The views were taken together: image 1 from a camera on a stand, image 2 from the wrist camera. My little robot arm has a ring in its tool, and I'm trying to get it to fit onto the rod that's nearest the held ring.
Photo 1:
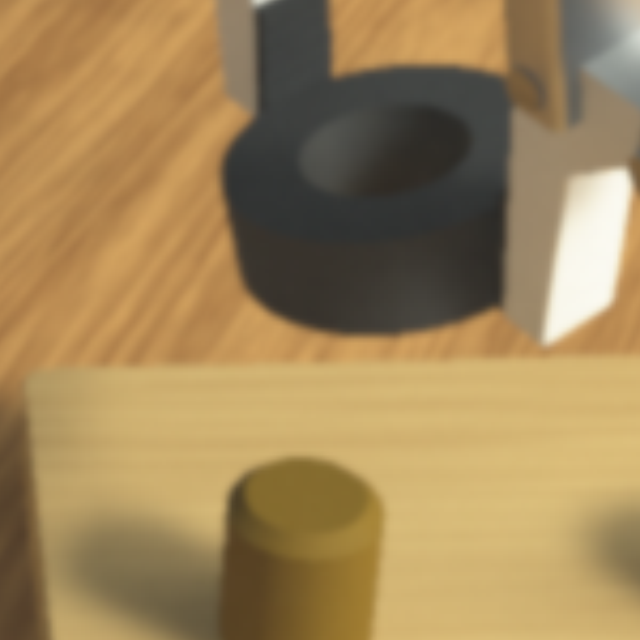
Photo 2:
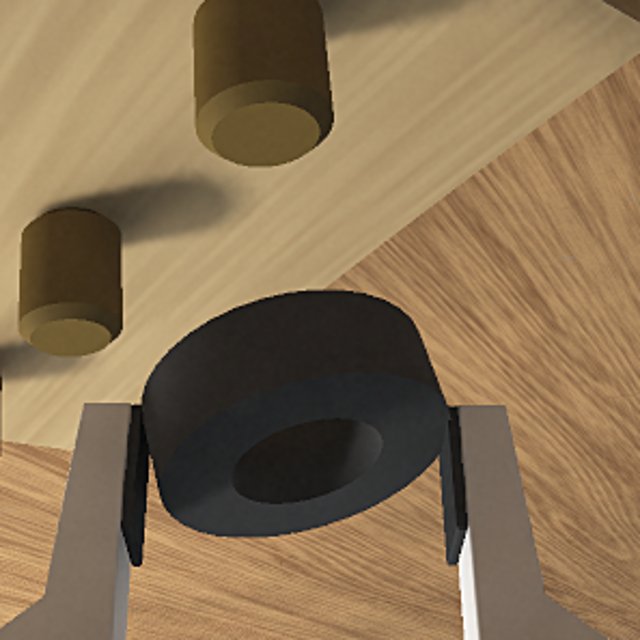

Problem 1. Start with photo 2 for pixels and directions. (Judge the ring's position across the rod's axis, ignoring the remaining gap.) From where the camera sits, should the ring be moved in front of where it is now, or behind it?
in front
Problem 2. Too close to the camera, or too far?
Too far.
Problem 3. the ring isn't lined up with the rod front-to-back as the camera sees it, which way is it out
back, away from the camera
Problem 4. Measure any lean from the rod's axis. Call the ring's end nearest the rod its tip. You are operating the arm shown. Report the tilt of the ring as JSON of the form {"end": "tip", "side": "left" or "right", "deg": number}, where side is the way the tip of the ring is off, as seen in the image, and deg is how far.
{"end": "tip", "side": "left", "deg": 10}
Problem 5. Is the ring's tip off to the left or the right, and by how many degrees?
The left, 10°
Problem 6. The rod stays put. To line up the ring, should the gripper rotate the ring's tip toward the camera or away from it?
Rotate the tip 9° toward the camera.
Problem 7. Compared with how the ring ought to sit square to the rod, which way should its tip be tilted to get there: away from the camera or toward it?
Toward it
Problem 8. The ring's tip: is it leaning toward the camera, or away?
away
